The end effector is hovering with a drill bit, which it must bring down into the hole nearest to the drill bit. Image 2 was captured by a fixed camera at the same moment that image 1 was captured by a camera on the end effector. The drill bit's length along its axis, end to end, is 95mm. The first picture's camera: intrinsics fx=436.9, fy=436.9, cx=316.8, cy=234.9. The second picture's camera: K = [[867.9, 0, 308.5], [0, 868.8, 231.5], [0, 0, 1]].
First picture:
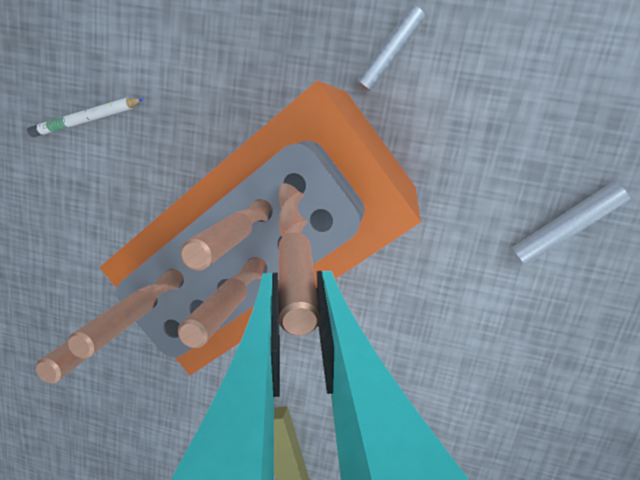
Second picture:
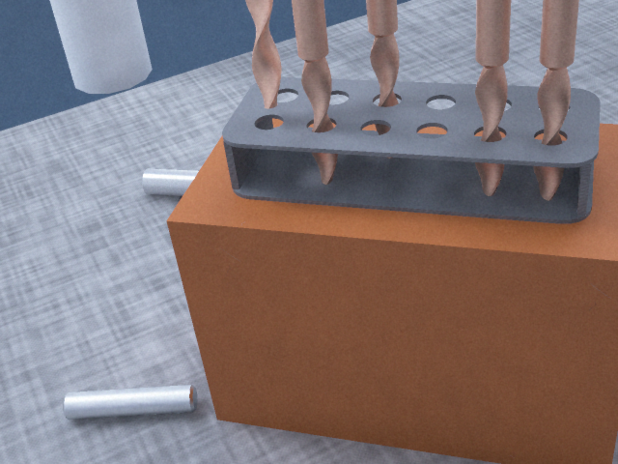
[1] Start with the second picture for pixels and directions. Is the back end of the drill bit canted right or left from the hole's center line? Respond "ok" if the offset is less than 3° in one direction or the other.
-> ok
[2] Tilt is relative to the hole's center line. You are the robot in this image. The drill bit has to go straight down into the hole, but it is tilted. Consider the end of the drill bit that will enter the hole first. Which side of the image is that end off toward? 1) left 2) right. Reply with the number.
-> 1
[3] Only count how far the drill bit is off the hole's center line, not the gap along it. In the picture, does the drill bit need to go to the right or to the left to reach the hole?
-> It needs to go to the left.
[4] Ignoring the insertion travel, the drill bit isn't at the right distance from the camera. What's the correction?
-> Bring it closer to the camera.
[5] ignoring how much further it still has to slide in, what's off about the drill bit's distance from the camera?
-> it's too far
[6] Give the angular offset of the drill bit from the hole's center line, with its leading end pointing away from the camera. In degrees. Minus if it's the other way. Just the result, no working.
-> -19
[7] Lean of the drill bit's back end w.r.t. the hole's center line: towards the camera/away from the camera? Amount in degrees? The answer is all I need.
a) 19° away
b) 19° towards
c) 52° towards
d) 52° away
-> a
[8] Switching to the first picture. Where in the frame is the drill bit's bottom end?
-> [290, 191]
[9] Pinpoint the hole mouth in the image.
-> [294, 185]
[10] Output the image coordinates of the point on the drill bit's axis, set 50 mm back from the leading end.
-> [294, 242]
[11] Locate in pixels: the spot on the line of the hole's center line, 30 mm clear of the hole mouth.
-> [276, 196]
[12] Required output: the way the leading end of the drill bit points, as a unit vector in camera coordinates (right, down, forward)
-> [-0.08, -0.45, 0.89]
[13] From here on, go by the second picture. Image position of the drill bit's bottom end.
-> [270, 106]
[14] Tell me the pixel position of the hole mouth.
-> [269, 122]
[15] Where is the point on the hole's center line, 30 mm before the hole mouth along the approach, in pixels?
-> [258, 50]
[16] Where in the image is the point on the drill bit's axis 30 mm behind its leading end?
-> [262, 25]
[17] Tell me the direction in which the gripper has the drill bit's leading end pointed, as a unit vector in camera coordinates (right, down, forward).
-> [0.09, 0.95, 0.31]
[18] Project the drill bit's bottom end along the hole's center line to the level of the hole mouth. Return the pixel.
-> [273, 120]
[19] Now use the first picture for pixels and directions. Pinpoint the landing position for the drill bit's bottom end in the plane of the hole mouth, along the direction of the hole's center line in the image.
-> [294, 188]
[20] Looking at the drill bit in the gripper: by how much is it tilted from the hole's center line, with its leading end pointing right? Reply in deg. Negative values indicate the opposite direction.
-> -15
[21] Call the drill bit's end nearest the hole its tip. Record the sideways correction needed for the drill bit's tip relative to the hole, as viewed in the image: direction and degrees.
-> Right, 15°
